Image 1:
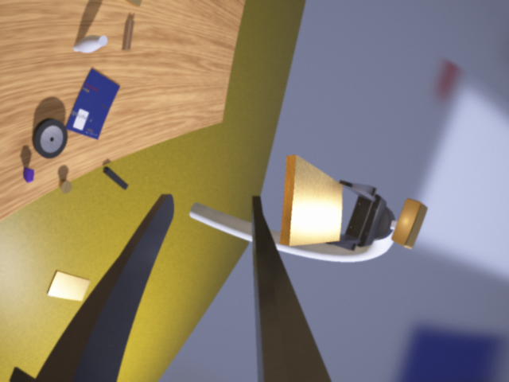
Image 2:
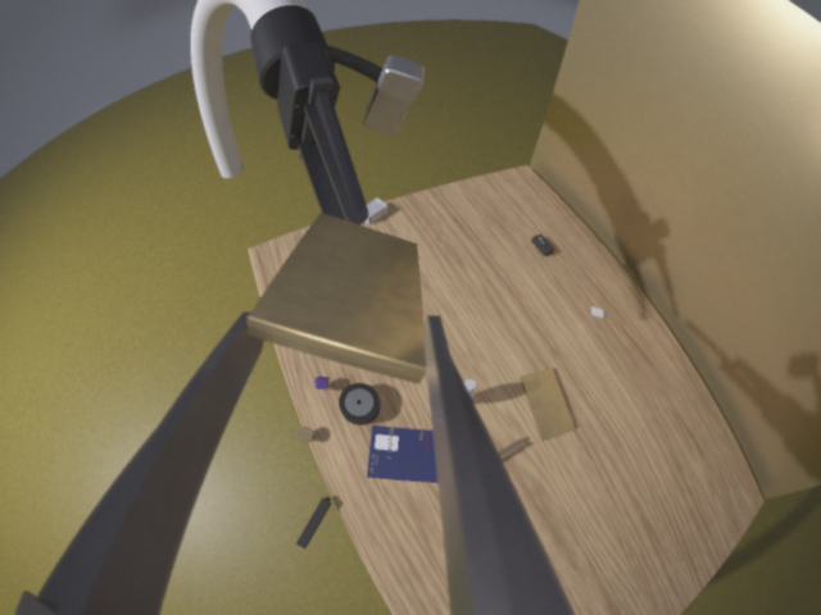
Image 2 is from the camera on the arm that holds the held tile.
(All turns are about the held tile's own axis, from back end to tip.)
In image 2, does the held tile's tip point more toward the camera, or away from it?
away
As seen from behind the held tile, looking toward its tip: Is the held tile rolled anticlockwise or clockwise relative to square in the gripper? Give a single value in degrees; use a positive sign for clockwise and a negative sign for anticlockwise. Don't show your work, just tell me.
18
